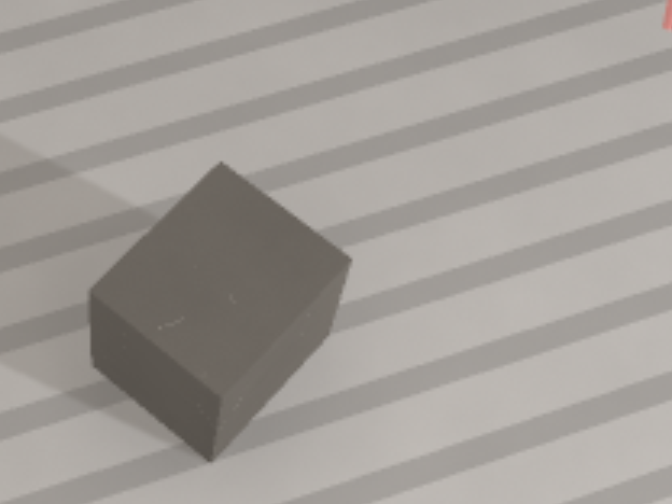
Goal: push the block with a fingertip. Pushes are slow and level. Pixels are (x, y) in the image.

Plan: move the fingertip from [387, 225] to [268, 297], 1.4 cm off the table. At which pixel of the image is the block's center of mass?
[215, 314]

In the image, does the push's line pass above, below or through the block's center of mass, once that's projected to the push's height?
Through it

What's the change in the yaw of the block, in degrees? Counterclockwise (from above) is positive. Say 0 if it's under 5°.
0
